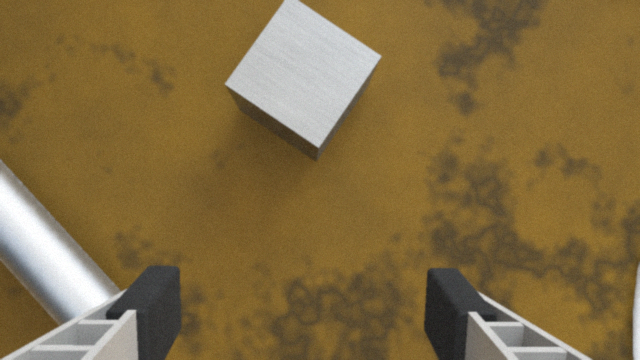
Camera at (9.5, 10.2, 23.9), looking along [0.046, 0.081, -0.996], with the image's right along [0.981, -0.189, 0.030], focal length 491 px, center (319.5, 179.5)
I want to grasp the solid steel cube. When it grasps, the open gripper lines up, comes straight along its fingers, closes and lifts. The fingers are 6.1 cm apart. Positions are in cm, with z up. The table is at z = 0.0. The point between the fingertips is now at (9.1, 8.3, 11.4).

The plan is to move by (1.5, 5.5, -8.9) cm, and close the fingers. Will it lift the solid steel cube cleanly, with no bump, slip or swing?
No
